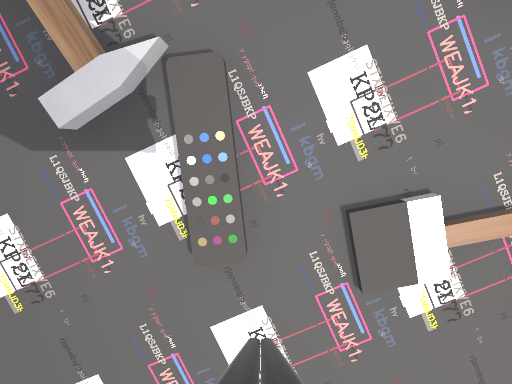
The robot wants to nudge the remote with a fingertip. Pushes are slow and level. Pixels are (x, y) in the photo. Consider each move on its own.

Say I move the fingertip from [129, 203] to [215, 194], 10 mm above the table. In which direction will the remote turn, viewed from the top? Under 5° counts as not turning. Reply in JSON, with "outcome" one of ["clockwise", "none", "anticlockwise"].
{"outcome": "anticlockwise"}

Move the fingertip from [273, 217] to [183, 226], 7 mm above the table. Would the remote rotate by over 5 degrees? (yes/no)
yes

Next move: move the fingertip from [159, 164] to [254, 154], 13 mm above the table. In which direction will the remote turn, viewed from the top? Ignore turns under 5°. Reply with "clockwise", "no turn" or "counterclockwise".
clockwise

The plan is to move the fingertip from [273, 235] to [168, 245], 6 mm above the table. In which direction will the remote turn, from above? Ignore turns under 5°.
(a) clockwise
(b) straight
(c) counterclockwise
a

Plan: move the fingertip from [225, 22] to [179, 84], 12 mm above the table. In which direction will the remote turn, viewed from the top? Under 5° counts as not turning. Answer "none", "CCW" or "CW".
CCW

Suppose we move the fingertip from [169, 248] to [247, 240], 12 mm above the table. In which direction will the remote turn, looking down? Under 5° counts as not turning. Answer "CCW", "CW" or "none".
CCW
